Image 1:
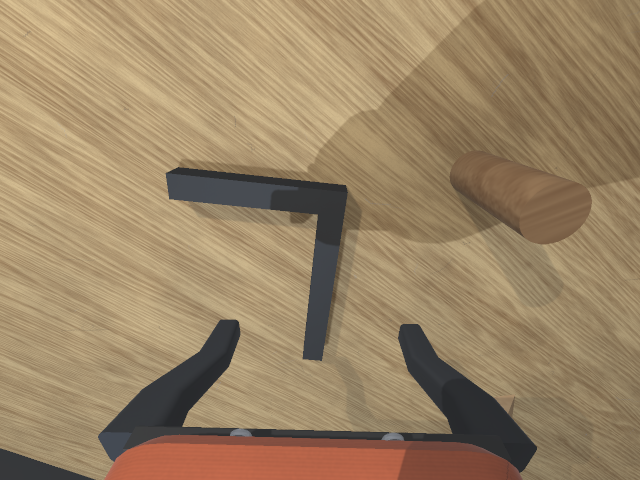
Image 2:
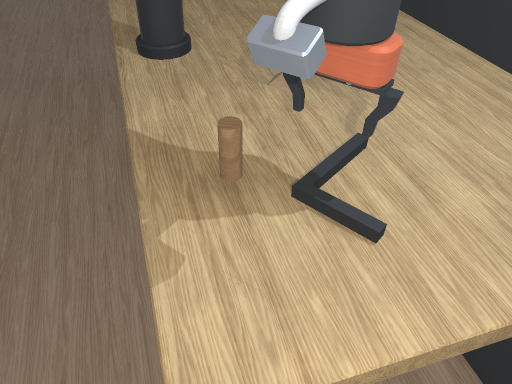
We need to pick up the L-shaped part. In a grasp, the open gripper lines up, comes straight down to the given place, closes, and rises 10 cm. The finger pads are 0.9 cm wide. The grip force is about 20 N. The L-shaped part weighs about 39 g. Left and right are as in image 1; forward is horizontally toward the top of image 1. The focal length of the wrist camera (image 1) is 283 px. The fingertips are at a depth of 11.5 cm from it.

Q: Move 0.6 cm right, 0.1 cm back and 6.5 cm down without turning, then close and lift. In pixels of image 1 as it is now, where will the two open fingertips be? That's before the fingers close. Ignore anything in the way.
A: [278, 254] and [383, 256]

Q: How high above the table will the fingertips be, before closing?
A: 1.0 cm

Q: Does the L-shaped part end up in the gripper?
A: Yes.

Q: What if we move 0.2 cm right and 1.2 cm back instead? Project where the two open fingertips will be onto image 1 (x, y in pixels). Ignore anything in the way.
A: [248, 349] and [401, 353]

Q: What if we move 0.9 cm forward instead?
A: [236, 310] and [402, 314]
